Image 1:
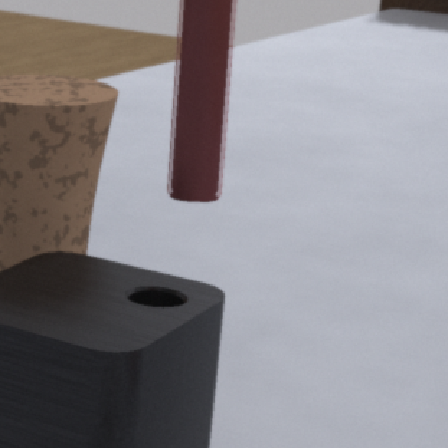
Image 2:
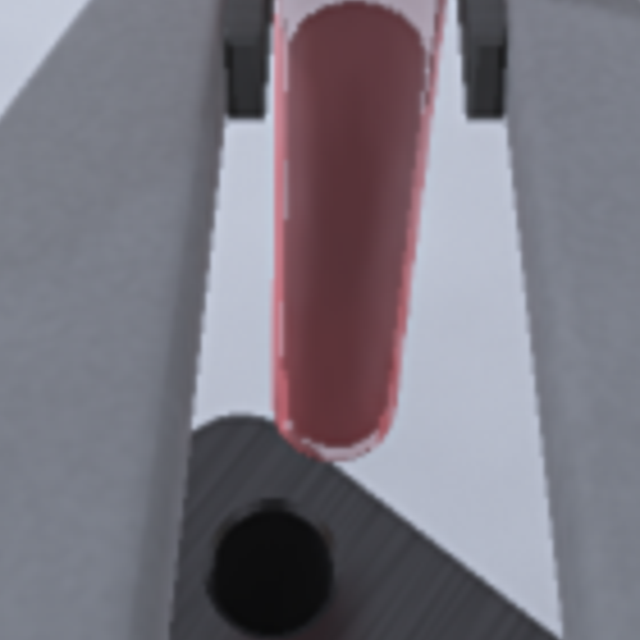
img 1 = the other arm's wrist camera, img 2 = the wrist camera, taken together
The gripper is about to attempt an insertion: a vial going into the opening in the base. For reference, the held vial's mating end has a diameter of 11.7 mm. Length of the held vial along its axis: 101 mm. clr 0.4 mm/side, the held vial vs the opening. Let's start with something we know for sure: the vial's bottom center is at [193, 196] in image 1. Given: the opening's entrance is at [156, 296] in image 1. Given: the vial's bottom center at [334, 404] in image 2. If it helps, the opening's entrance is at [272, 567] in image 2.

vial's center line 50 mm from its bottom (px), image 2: [354, 103]
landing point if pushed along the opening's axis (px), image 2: [319, 515]

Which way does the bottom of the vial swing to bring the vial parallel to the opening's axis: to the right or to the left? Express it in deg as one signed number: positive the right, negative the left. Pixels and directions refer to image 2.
-2

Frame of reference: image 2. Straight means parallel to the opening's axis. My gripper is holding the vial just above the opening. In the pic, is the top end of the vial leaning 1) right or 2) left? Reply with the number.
2
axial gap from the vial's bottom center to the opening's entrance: 26 mm

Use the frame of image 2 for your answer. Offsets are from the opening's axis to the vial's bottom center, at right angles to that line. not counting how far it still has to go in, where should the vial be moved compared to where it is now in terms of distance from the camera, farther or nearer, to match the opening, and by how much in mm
nearer, 6 mm

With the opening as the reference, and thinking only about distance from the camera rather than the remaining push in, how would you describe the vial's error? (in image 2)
Further from the camera than the target
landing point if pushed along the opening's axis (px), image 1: [183, 304]
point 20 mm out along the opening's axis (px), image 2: [280, 485]

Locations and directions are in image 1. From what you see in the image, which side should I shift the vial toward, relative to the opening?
The left

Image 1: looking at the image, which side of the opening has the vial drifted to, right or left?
right
